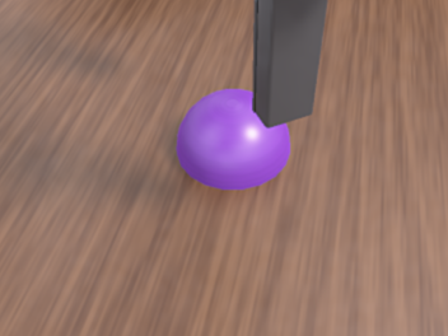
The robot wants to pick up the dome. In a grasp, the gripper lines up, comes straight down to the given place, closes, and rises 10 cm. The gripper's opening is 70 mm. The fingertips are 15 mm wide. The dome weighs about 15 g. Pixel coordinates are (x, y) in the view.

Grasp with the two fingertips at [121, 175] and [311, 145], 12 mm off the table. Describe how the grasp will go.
It slips out of the fingers as they lift.
